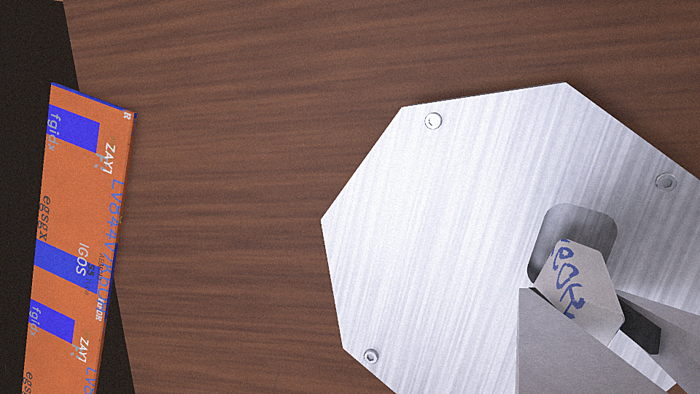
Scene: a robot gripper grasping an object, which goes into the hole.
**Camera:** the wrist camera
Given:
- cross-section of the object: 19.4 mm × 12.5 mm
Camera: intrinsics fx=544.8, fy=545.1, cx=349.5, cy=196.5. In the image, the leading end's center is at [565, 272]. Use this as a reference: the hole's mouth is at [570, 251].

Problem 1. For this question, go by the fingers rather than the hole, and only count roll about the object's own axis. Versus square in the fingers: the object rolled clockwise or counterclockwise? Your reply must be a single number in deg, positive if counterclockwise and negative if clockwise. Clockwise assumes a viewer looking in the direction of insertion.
-16
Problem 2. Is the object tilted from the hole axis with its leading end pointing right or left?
left
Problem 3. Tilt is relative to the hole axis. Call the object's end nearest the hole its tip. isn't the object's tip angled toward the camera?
yes
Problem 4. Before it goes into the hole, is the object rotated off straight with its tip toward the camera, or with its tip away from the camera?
It's rotated with its tip toward the camera.
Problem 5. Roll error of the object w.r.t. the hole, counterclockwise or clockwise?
clockwise
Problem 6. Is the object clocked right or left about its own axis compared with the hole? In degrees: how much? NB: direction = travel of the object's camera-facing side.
right, 7 degrees
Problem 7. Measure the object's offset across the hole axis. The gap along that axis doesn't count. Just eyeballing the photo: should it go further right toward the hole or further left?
It should go further right.
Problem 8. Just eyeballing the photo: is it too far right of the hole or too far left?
It's too far left.
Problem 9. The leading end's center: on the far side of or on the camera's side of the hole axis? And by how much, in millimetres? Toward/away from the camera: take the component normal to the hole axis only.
far side, 4.8 mm
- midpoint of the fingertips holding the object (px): [565, 298]
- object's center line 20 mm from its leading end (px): [575, 315]
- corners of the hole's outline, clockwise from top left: [550, 198], [623, 218], [590, 304], [521, 282]
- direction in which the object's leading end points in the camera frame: [0.23, -0.40, 0.89]
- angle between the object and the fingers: 20 degrees
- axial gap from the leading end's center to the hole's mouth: 3.1 mm
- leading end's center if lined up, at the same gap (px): [571, 255]
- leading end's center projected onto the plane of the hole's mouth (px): [565, 268]
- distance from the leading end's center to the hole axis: 5.2 mm
